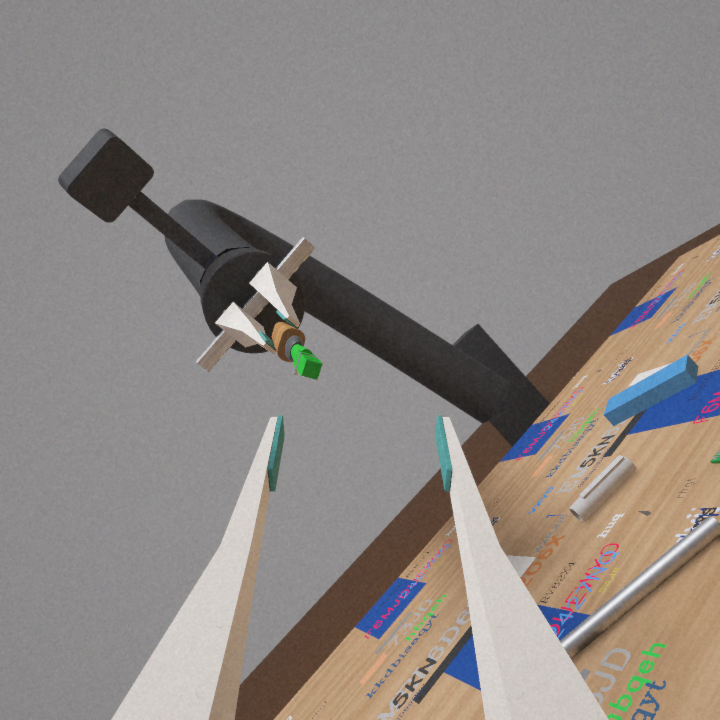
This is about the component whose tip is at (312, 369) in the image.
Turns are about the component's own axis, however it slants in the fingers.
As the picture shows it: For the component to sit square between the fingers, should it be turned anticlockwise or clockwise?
Clockwise
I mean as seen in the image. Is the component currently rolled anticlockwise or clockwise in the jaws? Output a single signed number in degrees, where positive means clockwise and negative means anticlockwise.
-24
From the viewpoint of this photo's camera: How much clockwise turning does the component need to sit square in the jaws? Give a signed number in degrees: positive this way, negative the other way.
24
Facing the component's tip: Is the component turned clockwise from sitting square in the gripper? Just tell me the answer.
No
